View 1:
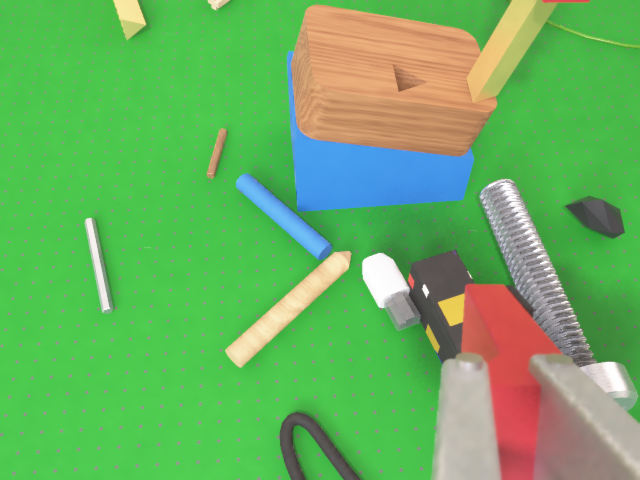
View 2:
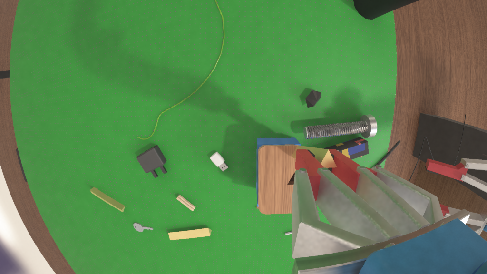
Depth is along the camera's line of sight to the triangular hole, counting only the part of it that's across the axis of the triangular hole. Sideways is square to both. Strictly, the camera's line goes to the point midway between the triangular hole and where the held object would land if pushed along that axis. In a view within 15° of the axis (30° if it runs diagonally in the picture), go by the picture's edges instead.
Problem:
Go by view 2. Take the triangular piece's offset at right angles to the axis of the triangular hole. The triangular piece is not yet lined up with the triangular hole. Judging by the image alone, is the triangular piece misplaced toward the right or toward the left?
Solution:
Toward the right
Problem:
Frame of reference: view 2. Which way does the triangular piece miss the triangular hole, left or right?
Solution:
right
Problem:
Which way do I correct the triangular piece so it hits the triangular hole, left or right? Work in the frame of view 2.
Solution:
left
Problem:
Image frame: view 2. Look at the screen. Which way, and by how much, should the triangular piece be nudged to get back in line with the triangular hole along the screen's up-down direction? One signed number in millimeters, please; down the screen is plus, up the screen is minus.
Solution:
+35.5 mm
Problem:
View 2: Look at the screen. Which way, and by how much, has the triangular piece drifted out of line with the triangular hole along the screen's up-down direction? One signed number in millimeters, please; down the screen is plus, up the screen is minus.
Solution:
-35.5 mm
